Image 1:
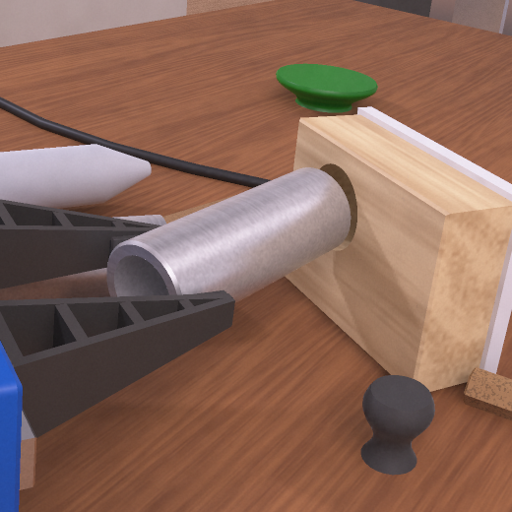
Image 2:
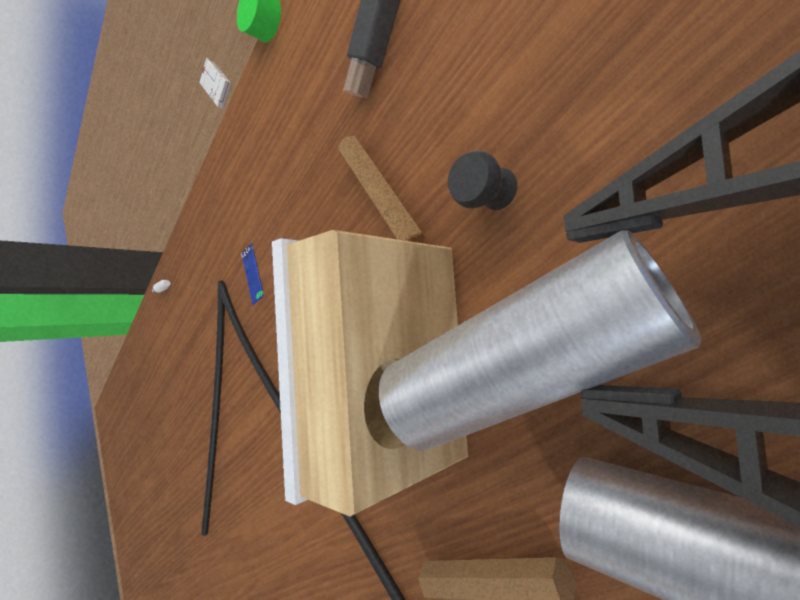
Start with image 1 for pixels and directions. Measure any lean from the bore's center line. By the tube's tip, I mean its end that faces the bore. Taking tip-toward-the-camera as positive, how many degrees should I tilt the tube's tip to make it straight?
20 degrees
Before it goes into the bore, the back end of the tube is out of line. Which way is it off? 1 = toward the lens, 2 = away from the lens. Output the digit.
1
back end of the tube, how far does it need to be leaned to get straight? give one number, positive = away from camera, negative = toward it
+20°
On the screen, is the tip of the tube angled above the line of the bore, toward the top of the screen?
Yes
